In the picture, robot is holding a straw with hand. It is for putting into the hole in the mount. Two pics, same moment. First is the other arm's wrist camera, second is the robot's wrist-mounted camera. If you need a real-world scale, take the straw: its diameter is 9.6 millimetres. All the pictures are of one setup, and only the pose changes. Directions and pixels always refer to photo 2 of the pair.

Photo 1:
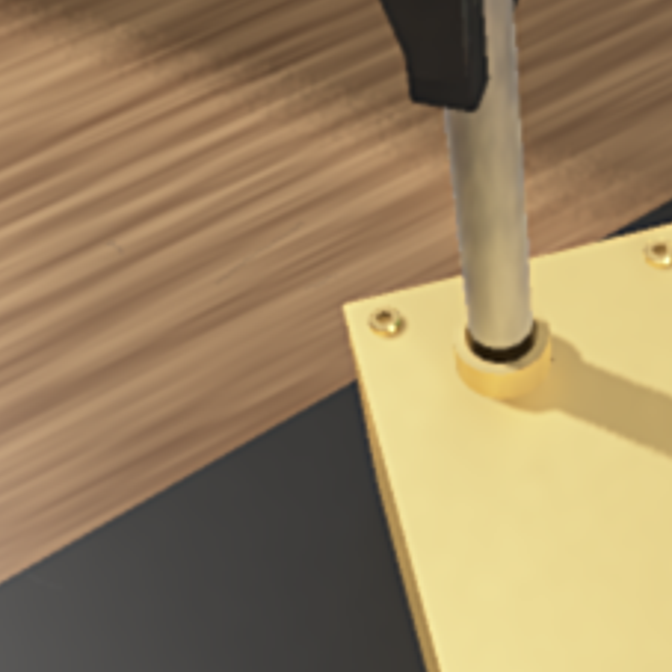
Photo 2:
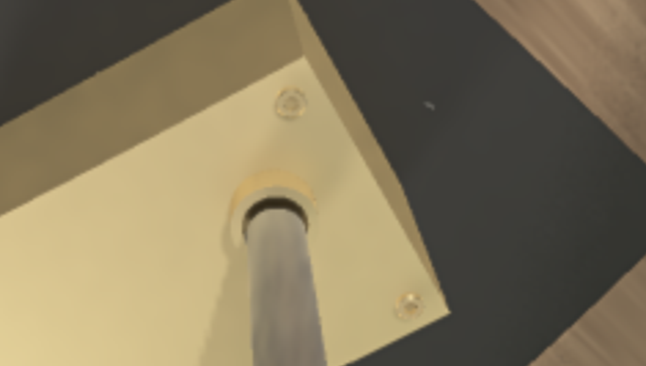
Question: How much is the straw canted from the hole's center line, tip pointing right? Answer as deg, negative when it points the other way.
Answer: 1
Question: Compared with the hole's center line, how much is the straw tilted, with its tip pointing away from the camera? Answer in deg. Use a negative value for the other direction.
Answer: 0
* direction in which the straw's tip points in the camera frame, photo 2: [0.02, -0.24, 0.97]

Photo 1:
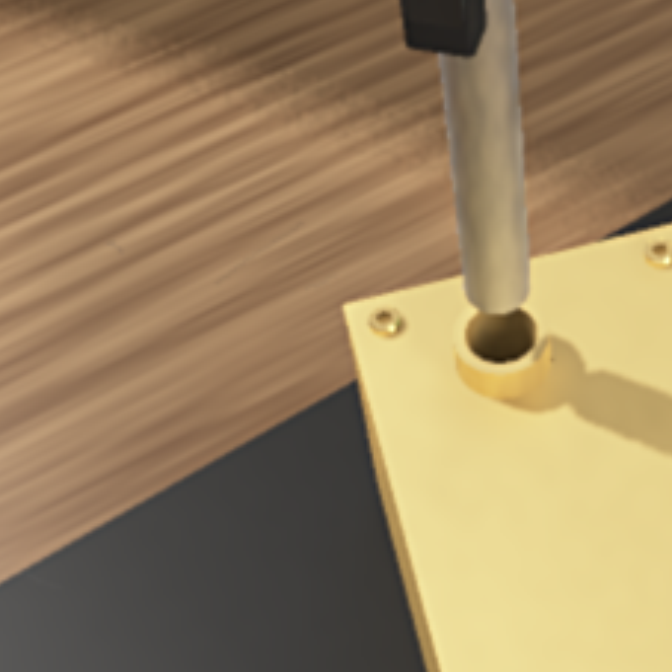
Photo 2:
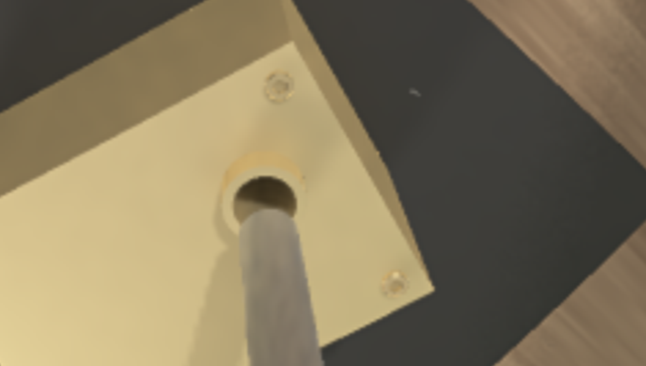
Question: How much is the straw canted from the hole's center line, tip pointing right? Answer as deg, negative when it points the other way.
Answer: 0
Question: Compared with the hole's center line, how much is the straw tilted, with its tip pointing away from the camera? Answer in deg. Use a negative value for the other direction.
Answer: 0
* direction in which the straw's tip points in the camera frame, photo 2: [0.00, -0.24, 0.97]

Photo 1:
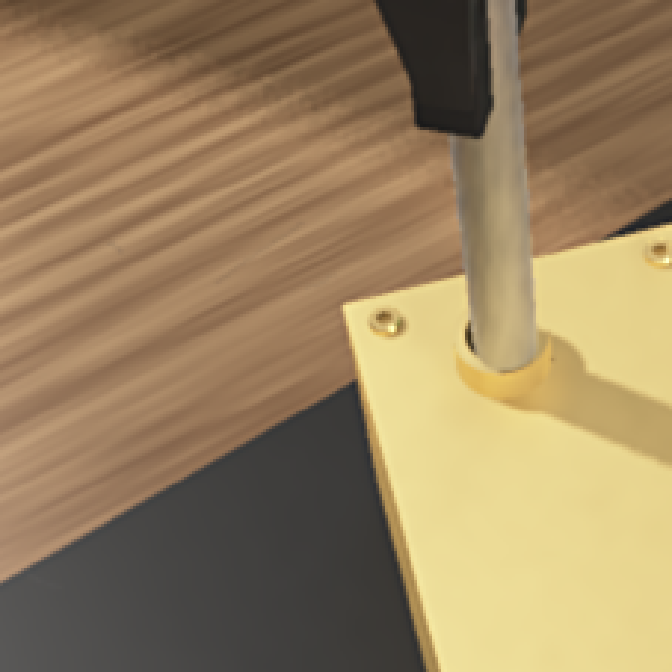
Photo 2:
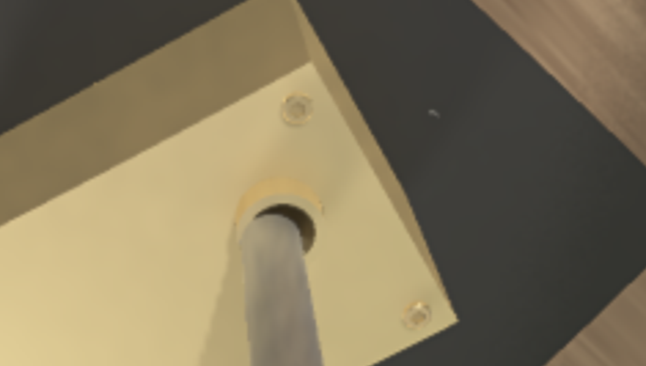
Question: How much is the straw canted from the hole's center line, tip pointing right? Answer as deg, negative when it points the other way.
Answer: 0
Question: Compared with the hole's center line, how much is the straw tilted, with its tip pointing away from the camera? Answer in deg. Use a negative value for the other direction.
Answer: 0
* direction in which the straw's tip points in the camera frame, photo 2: [0.01, -0.22, 0.97]
